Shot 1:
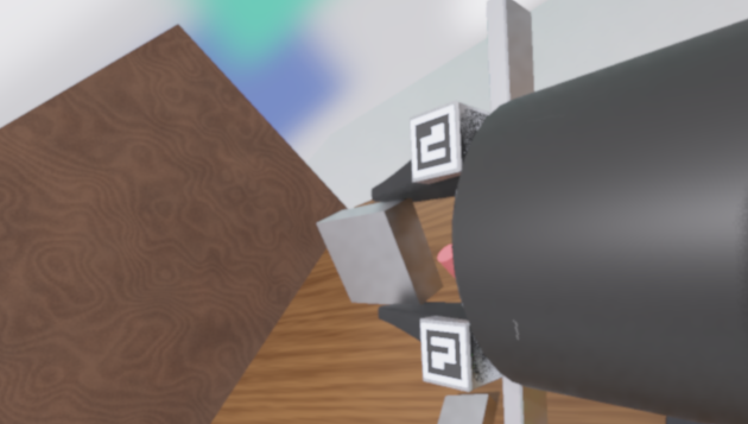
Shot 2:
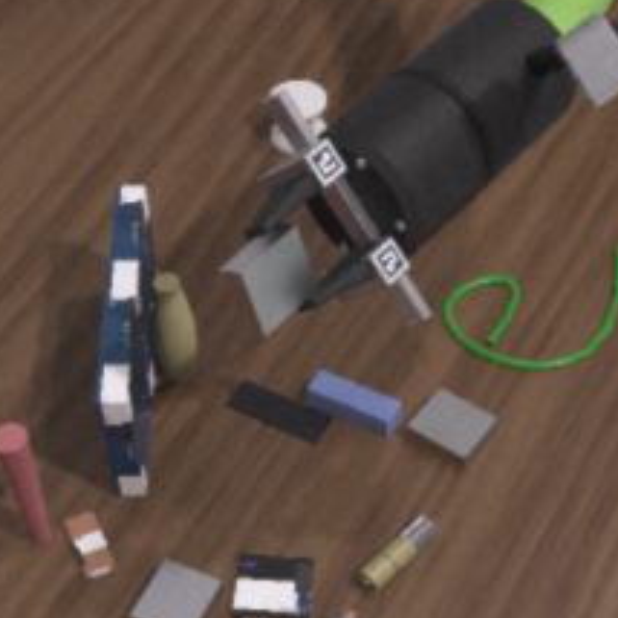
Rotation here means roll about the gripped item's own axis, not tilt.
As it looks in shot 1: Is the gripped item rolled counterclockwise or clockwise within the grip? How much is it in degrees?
23.6° counterclockwise
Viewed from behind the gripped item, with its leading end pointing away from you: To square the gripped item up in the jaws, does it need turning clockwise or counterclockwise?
clockwise
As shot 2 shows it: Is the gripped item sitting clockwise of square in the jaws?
yes
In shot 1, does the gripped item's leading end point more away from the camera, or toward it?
away
